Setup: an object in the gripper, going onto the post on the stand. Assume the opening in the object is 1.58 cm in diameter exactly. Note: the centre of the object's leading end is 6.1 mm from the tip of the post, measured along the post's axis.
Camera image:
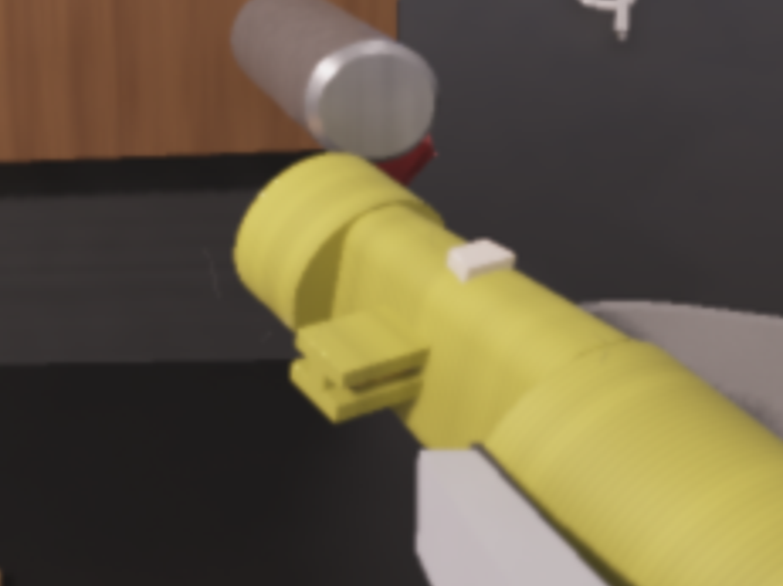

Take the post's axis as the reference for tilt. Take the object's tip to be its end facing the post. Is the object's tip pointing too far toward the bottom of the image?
No

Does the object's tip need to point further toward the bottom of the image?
Yes

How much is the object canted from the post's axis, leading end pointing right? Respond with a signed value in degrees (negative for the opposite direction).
-23

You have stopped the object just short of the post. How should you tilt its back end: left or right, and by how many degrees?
Left, 23°

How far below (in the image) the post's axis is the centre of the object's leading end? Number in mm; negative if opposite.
+13.1

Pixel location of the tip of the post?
[375, 106]

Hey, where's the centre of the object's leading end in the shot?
[308, 226]

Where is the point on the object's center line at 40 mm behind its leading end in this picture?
[627, 490]

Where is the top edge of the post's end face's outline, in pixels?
[380, 53]

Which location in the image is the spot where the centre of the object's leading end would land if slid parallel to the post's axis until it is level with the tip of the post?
[291, 206]

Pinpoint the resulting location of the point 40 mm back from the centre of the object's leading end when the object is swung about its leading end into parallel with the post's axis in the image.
[472, 417]
